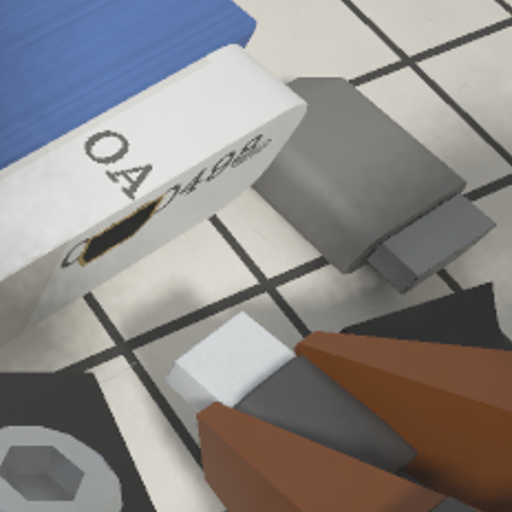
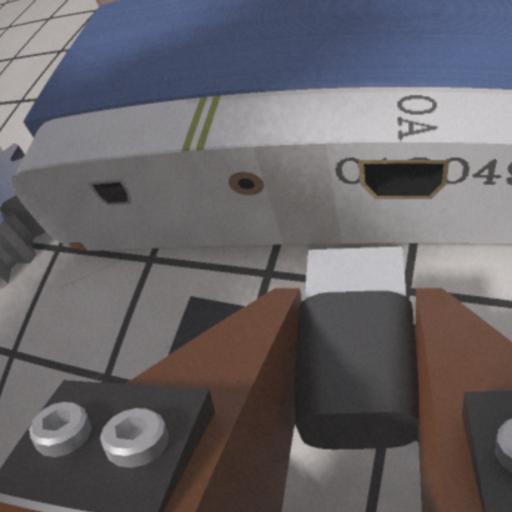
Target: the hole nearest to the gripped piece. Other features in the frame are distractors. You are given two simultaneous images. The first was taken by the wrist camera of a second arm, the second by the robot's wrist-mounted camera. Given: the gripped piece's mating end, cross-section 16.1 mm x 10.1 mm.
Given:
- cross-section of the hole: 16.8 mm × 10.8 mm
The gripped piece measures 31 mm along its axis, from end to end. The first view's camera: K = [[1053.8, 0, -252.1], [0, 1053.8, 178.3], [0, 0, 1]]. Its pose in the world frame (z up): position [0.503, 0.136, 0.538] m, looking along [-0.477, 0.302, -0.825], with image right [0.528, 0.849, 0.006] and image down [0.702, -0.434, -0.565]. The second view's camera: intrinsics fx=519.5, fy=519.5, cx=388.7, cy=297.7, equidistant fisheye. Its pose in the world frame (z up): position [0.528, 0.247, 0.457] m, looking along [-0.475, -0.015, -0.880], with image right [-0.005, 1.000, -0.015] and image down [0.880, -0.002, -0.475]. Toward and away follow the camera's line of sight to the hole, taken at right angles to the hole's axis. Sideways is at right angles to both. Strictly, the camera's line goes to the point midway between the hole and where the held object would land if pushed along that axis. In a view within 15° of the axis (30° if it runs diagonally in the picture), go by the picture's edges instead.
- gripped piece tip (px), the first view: (199, 351)
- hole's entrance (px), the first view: (117, 233)
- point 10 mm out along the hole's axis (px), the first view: (156, 274)
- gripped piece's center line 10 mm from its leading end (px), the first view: (250, 395)
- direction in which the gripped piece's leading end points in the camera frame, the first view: [-0.56, -0.60, 0.57]
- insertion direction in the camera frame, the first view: [-0.53, -0.70, 0.48]
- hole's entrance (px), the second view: (403, 180)
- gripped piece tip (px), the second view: (356, 266)
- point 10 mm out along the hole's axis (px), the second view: (404, 216)
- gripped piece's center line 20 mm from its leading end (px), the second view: (357, 364)
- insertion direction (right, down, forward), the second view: [0.01, -0.88, 0.47]
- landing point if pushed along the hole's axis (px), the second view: (361, 159)
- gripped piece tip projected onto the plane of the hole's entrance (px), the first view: (92, 236)
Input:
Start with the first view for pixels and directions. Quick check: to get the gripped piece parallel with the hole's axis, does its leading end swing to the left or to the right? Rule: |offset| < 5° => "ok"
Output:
right
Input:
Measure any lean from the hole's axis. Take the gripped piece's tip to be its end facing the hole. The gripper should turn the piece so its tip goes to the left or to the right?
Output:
So the tip goes to the right.
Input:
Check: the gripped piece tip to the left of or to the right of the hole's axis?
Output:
left
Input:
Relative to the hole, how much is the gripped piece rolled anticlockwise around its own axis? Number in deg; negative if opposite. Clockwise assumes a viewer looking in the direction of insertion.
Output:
-1
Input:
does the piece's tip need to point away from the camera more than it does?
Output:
no
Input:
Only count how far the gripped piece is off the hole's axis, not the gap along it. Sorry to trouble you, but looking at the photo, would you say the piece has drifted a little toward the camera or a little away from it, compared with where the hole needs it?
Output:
toward
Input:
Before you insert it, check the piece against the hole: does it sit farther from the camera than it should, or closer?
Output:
Closer
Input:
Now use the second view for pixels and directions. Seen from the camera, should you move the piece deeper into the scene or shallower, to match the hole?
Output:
Deeper
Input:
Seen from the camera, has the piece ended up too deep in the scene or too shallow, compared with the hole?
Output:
Too shallow
